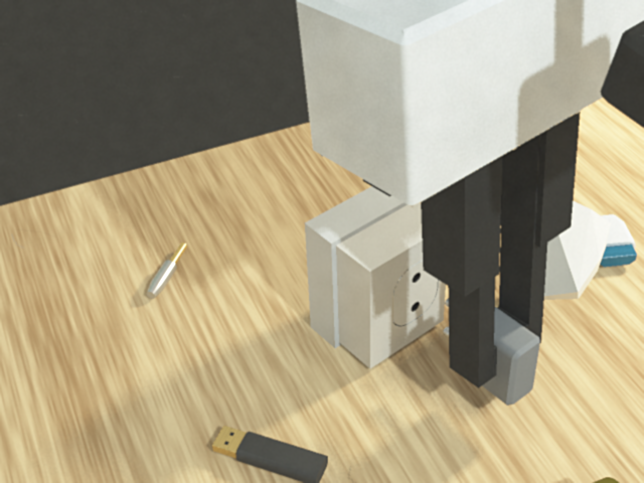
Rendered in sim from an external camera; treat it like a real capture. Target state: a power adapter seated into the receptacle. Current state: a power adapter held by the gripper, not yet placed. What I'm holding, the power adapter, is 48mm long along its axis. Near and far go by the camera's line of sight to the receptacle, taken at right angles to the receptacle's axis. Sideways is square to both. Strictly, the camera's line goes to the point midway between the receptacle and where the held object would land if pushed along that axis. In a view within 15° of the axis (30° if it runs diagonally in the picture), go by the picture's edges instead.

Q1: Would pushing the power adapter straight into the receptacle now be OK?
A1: Yes. It's lined up and straight, so slide it straight in.
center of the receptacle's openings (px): [415, 292]
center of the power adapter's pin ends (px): [446, 315]
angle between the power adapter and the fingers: 95°
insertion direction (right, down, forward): [-0.63, -0.49, 0.60]
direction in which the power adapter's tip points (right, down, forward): [-0.63, -0.48, 0.60]
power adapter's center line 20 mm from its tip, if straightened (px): [478, 339]
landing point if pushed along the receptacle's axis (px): [415, 292]
